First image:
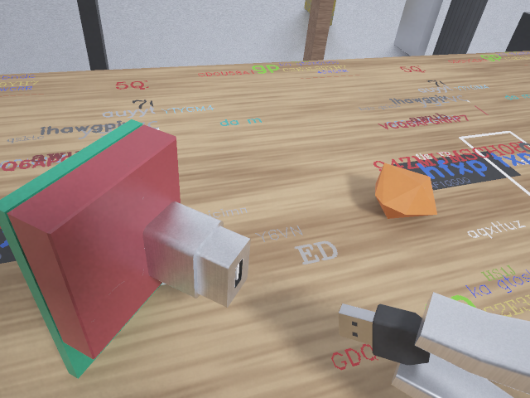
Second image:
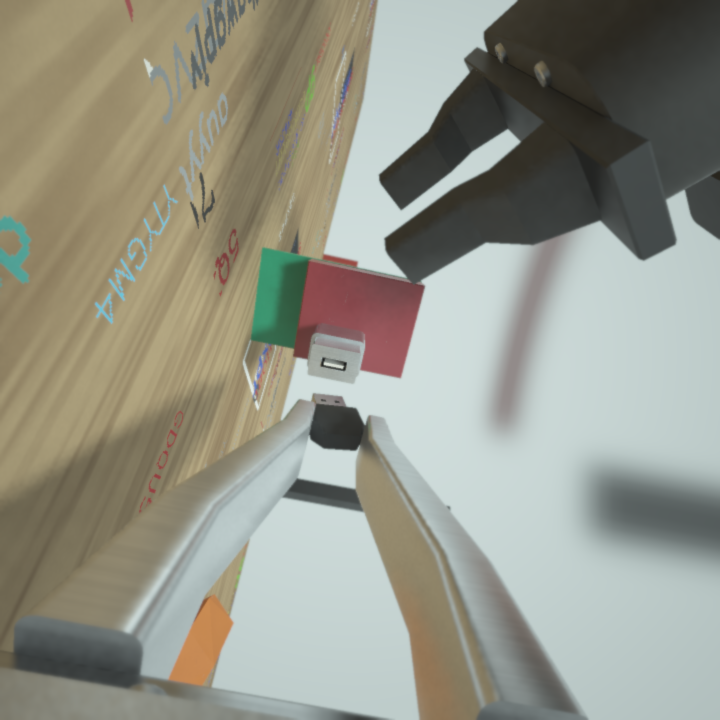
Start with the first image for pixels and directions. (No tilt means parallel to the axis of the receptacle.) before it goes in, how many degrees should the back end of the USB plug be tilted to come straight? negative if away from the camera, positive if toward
-12°
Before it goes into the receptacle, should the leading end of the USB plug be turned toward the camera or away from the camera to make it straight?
toward
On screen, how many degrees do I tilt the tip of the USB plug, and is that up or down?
9°, up
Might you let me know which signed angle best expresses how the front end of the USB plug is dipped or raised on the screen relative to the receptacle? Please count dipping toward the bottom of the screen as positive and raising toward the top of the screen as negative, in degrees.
+9°
